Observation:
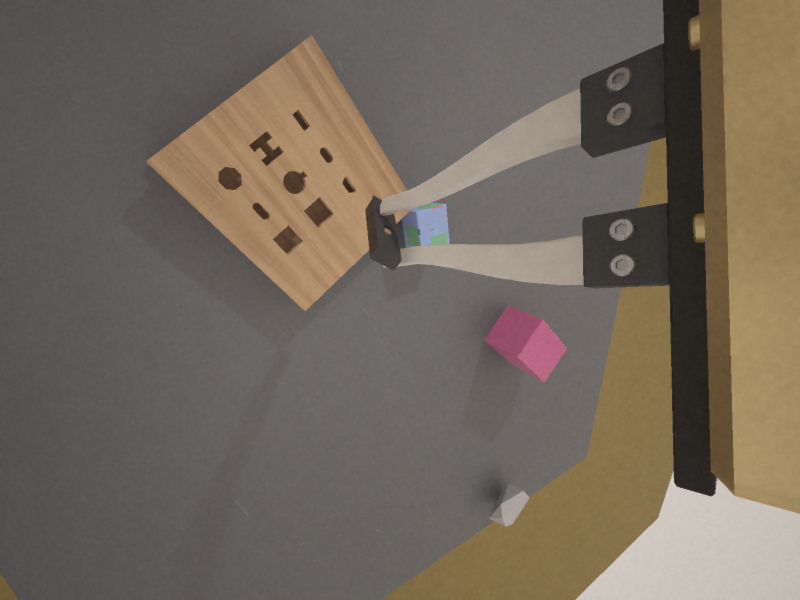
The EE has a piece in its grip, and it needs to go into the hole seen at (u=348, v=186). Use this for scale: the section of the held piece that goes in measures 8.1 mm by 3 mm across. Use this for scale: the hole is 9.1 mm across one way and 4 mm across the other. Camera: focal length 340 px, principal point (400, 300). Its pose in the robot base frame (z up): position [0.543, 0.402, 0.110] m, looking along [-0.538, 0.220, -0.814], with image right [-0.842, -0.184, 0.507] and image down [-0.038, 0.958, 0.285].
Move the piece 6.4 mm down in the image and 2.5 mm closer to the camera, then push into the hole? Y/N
No. That move goes the wrong way. Swing the piece's rear end 22° up in the image and 23° farther from the camera, pivoting on its tip. Roll it 24° clockwise, as seen from its rear end. Move the piece 6.4 mm up in the image and 2.5 mm closer to the camera. Then push it straight in.
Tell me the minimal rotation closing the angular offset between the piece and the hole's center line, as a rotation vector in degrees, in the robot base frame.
[25, -18, 0]
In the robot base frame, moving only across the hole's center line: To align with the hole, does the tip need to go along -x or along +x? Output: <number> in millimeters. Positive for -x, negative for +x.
-3.4
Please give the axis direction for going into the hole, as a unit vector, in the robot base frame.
[0.00, 0.00, -1.00]
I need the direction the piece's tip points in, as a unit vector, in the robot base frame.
[-0.30, -0.42, -0.86]
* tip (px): (378, 201)
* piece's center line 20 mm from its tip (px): (381, 221)
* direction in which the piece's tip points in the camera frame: [-0.10, -0.63, 0.77]
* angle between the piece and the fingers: 53°
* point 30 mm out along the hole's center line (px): (373, 186)
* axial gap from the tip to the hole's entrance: 30.6 mm
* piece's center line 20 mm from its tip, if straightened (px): (400, 203)
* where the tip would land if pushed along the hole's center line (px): (352, 198)
